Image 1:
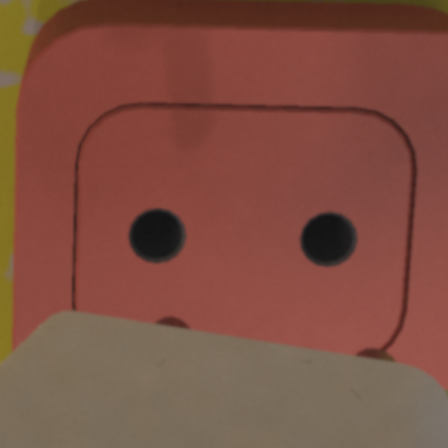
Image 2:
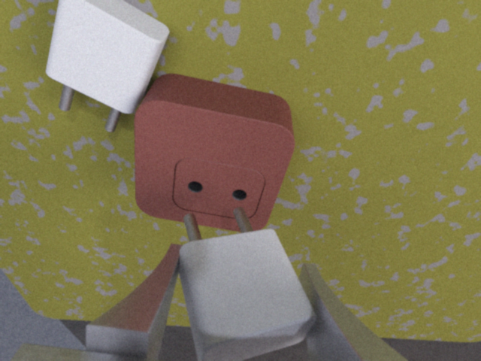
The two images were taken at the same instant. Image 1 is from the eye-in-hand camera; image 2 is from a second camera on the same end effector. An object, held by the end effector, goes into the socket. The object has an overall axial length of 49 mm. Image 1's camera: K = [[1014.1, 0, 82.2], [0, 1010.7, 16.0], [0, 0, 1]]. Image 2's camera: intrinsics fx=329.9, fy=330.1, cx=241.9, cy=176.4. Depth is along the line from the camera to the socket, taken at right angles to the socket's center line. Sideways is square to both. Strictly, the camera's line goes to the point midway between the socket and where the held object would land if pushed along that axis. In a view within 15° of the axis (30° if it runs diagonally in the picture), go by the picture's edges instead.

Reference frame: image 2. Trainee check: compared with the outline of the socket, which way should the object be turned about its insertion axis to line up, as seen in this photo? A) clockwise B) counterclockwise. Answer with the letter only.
A

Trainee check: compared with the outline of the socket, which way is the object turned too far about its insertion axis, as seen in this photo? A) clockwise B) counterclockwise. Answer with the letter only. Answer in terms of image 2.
B

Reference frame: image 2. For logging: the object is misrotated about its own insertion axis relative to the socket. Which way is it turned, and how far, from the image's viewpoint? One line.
counterclockwise 2 degrees

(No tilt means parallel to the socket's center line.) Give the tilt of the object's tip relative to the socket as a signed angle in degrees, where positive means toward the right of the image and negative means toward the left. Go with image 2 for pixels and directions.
-22°

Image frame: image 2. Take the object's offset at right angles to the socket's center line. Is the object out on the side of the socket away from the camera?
No
